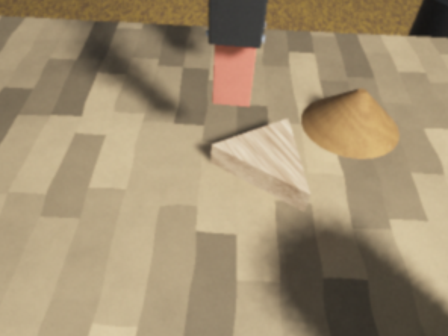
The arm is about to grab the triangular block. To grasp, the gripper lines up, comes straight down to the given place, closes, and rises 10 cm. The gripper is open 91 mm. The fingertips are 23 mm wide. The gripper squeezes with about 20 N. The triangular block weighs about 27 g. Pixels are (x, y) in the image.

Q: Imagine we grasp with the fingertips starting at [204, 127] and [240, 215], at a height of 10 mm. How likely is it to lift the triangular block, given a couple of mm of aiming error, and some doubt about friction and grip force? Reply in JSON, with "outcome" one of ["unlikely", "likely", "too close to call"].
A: {"outcome": "too close to call"}
